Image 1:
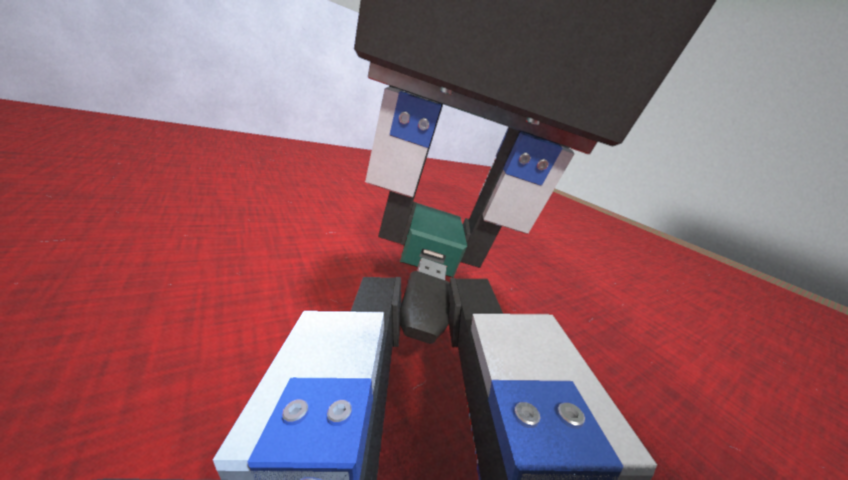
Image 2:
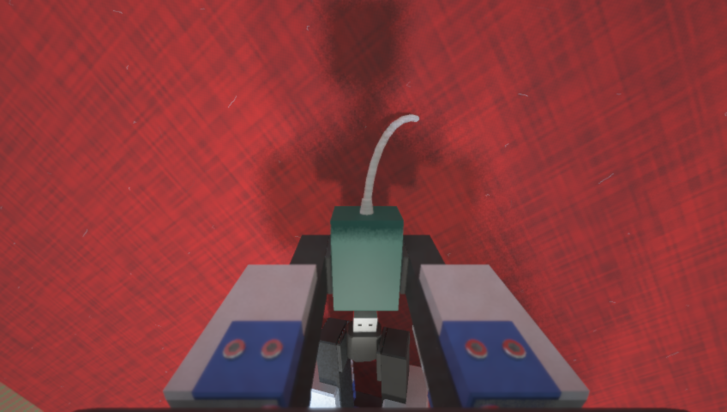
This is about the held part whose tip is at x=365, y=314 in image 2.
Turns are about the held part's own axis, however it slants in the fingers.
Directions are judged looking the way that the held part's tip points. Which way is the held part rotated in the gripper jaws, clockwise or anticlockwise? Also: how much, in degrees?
17° clockwise

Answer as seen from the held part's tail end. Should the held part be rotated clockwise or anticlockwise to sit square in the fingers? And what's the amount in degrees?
17° anticlockwise
